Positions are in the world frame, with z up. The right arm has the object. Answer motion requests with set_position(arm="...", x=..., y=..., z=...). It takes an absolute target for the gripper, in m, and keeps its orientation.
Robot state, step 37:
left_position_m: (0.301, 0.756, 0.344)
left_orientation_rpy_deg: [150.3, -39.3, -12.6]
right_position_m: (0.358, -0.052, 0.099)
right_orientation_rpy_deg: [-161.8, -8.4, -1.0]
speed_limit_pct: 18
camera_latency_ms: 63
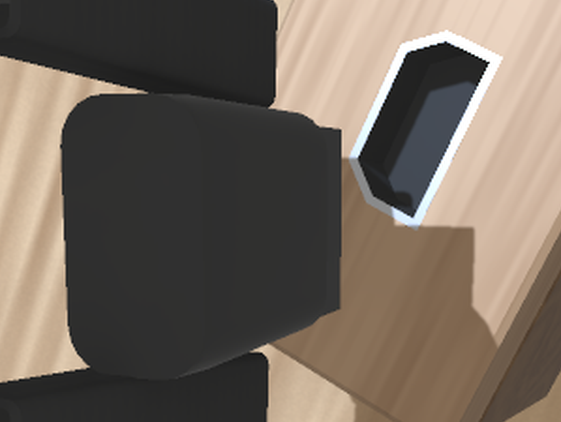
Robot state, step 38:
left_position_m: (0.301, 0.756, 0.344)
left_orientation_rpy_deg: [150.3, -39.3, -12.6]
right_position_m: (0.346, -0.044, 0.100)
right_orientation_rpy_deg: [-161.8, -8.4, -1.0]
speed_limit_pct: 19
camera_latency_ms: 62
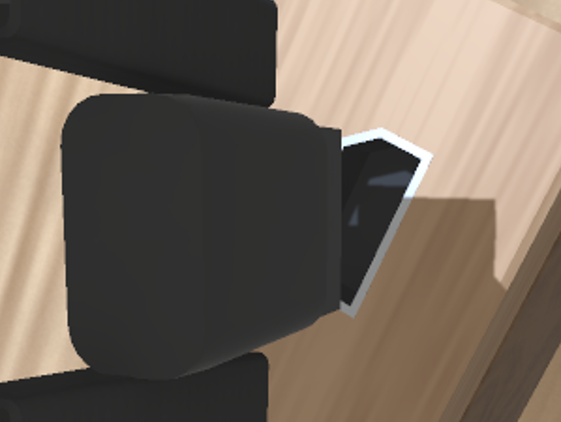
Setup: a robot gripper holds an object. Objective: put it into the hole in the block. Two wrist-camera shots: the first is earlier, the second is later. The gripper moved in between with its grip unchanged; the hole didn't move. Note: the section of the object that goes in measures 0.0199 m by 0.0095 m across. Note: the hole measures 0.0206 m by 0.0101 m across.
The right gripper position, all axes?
(0.346, -0.044, 0.100)
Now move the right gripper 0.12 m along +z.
set_position(arm="right", x=0.346, y=-0.044, z=0.220)
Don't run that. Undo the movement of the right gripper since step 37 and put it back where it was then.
set_position(arm="right", x=0.358, y=-0.052, z=0.099)
